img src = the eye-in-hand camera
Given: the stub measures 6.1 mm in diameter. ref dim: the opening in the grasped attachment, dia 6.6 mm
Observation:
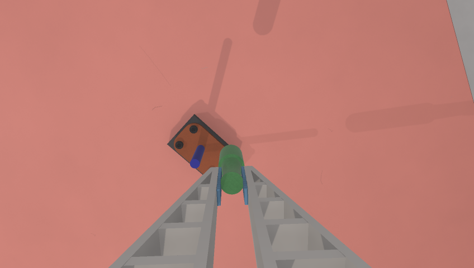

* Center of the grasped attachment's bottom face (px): [230, 155]
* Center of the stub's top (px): [194, 163]
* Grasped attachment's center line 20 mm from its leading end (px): [231, 165]
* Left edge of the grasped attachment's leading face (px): [219, 153]
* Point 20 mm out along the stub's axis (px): [190, 175]
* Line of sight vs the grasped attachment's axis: 15°
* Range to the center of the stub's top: 16.2 cm
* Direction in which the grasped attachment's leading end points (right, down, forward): [-0.01, -0.18, 0.98]
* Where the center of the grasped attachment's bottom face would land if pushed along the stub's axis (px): [230, 154]

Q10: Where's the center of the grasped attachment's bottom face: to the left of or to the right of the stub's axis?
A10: Right

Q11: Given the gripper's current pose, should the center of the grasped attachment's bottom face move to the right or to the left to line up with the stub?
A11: Left

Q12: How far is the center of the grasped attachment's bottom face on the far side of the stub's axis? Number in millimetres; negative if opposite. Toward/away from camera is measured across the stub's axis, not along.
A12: -10.3

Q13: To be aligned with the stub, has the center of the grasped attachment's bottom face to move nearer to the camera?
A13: No

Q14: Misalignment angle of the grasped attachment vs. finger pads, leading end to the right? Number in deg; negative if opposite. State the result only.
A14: 0

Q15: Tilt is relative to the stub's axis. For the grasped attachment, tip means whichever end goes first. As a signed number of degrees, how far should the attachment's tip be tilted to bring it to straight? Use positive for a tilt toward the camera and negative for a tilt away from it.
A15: +2°
